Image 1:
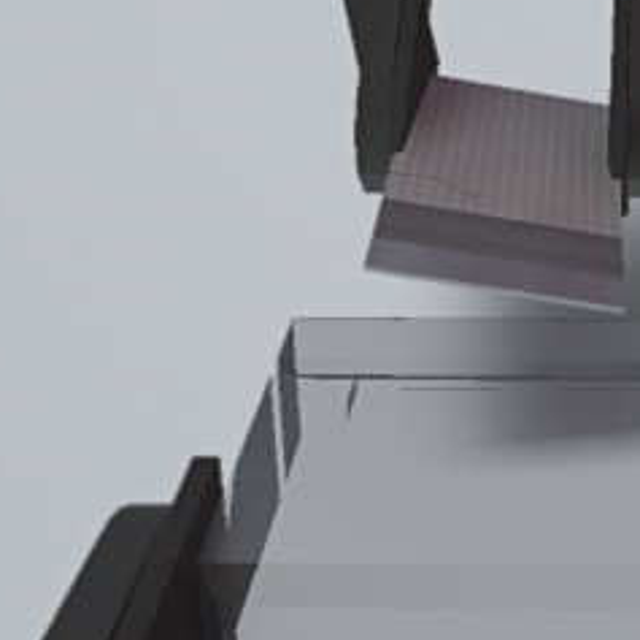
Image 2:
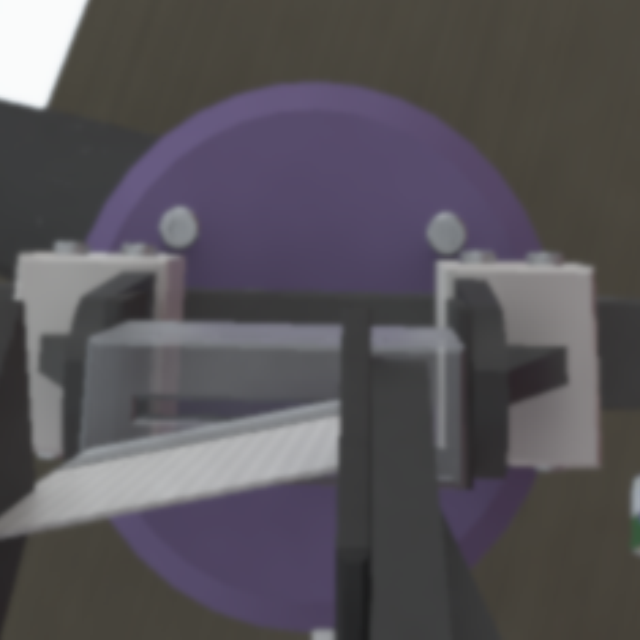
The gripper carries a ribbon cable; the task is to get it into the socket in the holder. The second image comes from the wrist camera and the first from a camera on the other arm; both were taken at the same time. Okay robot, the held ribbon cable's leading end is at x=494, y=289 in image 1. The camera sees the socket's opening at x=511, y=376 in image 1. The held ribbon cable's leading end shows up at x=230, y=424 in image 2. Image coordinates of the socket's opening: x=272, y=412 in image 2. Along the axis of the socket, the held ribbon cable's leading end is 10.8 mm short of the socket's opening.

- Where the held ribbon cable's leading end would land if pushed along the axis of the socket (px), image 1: x=478, y=380
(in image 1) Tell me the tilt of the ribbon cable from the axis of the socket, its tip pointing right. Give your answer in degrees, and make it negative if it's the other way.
2
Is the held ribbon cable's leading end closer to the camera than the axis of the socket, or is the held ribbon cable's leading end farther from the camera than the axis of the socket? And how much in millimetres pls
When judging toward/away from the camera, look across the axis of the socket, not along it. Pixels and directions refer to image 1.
1 mm farther
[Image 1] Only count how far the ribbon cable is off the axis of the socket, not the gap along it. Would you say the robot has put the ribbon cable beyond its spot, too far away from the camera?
Yes
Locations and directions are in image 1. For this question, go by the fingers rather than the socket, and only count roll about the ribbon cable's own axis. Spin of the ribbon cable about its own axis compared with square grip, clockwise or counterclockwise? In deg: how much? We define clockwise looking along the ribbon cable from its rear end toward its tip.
12° counterclockwise
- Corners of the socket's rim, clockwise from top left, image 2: x=136, y=398, x=411, y=405, x=411, y=427, x=134, y=420
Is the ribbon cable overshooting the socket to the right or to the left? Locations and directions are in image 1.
left
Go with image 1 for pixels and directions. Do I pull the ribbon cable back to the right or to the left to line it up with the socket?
right
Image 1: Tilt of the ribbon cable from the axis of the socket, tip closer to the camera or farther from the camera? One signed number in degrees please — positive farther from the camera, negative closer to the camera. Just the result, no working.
-1
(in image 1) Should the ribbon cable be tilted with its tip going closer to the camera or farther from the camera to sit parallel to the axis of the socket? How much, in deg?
1° farther
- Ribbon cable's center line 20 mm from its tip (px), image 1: x=509, y=160
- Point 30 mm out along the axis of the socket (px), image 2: x=240, y=474
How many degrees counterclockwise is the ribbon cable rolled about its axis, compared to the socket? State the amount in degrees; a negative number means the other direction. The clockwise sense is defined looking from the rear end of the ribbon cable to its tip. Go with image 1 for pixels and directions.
12
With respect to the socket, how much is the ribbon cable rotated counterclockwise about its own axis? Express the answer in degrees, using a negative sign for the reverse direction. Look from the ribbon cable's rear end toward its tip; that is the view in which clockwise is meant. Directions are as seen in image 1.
12
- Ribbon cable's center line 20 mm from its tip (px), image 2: x=186, y=465
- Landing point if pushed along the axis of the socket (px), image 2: x=243, y=407
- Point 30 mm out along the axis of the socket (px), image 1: x=543, y=160
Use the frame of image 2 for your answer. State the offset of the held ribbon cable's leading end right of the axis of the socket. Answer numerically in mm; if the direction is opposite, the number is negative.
-2
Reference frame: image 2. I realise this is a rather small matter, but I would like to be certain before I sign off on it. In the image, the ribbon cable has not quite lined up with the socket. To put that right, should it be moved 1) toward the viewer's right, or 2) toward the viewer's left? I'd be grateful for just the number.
1
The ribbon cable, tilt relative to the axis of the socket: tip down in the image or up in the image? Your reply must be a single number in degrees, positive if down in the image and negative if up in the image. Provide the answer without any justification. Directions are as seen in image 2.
0
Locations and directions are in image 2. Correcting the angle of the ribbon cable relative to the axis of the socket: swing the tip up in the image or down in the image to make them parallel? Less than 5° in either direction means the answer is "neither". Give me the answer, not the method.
neither
